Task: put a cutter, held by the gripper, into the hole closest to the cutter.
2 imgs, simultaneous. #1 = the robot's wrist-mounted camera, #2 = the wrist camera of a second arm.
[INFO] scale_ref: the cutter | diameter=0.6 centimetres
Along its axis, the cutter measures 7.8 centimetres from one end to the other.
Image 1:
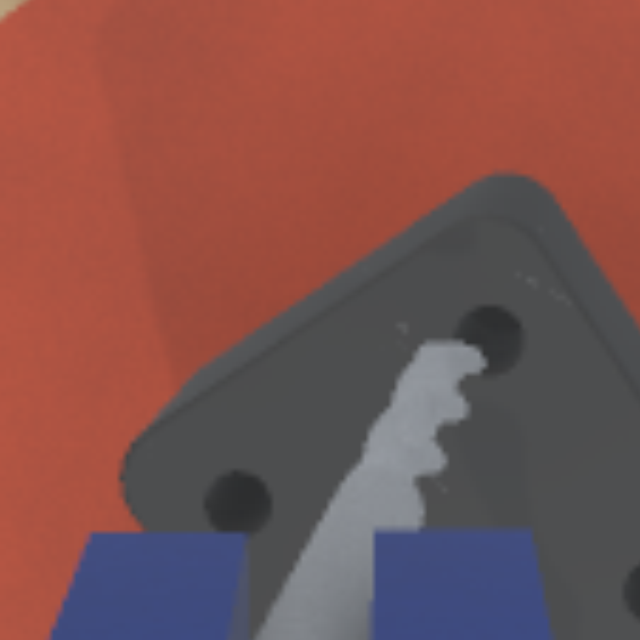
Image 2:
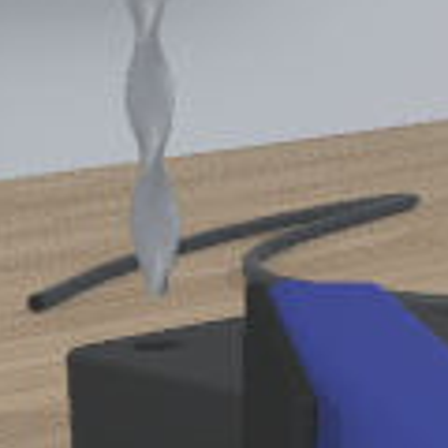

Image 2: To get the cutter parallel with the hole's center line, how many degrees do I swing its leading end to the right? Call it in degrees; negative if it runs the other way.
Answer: +1.4

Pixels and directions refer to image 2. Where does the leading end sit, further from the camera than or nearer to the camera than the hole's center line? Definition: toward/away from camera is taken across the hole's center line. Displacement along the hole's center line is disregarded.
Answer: Nearer
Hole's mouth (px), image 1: [489, 341]
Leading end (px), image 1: [451, 358]
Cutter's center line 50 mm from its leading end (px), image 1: [365, 538]
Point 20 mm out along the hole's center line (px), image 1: [472, 391]
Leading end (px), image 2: [156, 292]
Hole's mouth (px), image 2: [157, 345]
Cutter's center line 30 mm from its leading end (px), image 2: [147, 39]
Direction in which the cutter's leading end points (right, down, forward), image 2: [0.04, 1.00, -0.02]
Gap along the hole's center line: 6.7 mm
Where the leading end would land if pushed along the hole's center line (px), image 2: [160, 349]
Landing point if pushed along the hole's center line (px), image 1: [457, 342]

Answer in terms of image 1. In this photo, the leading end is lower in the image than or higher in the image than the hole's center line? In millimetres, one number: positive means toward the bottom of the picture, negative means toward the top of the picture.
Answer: +0.2

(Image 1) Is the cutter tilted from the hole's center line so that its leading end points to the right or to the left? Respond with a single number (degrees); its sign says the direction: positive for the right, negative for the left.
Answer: +1.6

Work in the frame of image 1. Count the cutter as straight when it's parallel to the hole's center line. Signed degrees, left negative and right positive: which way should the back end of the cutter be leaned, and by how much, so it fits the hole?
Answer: +1.6°
